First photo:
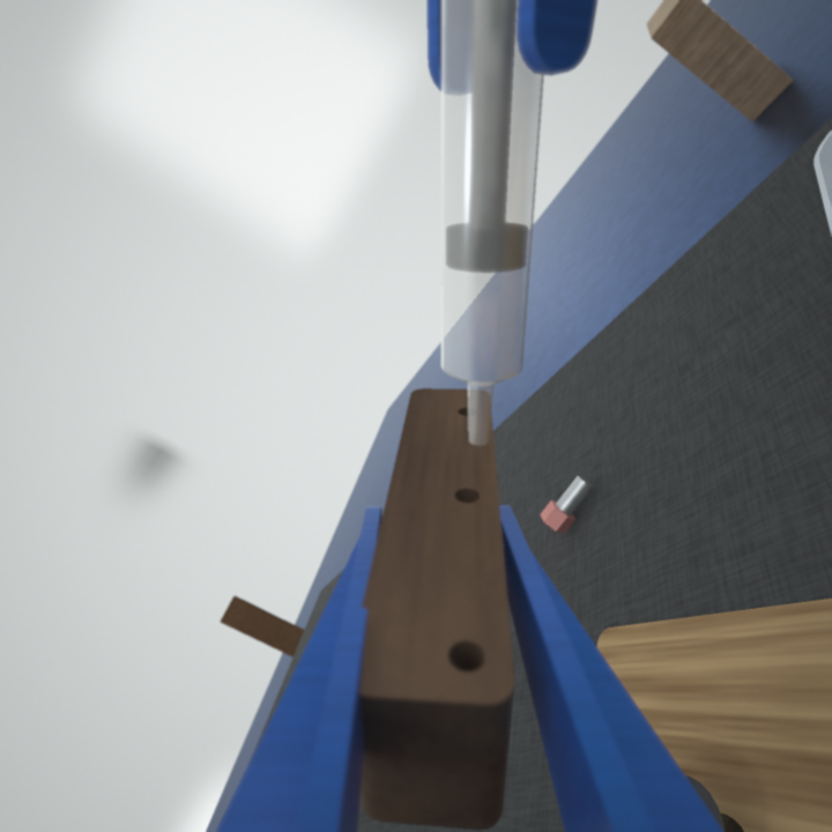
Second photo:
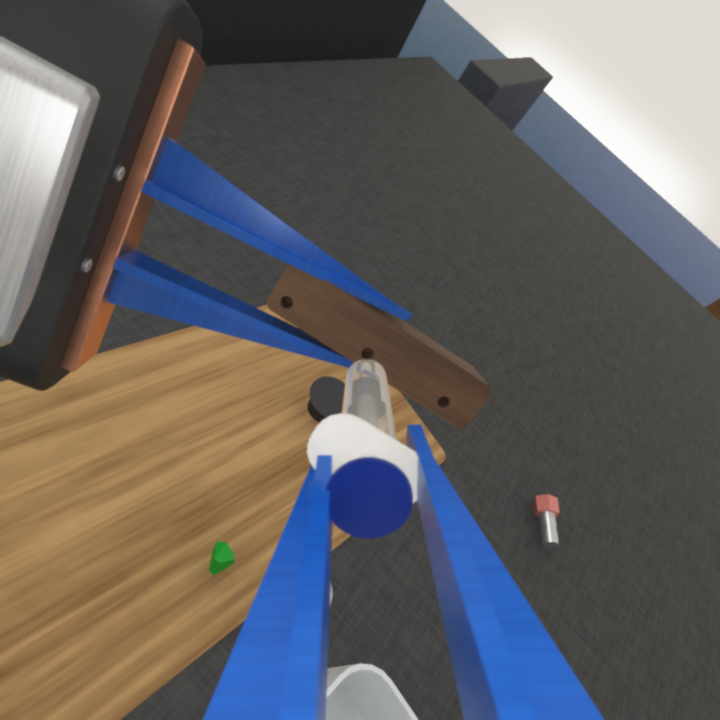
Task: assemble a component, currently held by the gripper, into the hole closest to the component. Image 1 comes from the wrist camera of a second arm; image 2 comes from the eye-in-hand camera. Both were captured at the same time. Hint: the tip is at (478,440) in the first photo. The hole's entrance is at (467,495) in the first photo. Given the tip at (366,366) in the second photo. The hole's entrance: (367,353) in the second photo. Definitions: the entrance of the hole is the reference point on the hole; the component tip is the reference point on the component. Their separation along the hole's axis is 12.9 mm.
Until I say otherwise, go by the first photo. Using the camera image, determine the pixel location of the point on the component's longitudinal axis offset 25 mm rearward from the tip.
(483,317)
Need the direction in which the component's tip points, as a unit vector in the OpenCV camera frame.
[0.02, 0.89, 0.45]
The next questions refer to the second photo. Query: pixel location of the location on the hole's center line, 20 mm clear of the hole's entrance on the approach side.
(367,366)
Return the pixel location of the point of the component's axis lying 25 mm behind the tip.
(366,387)
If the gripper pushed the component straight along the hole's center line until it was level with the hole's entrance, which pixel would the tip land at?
(365,358)
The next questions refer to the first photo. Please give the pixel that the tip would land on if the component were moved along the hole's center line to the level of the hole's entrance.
(476,494)
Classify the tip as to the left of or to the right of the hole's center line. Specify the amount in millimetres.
Right, 2 mm
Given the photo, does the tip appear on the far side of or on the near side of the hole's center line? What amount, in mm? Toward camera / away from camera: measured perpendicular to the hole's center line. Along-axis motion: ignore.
Far side, 1 mm
